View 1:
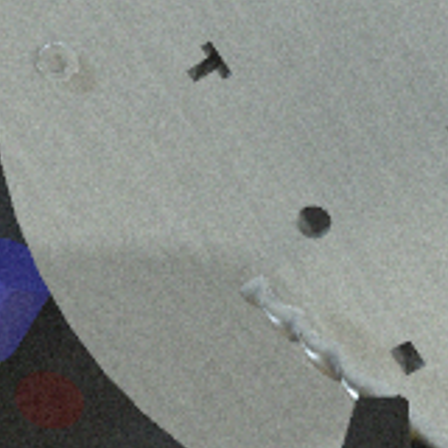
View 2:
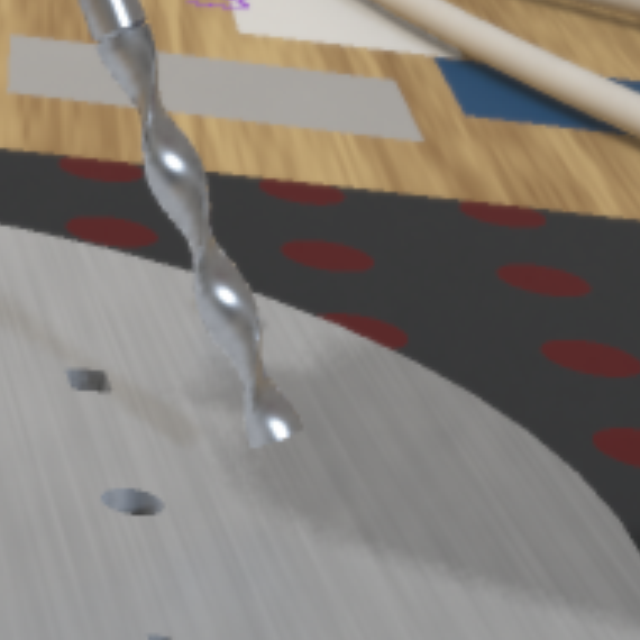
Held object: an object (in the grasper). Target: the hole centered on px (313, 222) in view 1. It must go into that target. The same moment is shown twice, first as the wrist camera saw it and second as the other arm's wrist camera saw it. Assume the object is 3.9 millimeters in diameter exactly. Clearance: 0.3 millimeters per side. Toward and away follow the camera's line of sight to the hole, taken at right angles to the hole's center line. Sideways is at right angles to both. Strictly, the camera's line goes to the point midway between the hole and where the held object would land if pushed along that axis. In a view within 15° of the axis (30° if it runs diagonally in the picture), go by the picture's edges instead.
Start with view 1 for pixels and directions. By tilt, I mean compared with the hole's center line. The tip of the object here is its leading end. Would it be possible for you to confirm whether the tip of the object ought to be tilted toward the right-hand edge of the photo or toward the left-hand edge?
It ought to be tilted toward the right-hand edge.
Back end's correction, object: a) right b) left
b
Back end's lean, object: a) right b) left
a
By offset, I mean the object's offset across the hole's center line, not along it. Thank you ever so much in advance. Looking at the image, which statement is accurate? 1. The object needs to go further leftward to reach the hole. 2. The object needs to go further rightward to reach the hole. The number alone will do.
2
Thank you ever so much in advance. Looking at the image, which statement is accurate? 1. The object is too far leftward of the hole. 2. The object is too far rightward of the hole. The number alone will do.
1
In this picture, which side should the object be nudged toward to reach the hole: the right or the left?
It should be nudged toward the right.
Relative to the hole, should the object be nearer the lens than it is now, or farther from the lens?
Nearer
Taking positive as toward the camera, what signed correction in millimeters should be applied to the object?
+8.8 mm
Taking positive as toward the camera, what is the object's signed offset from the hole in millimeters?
-8.8 mm
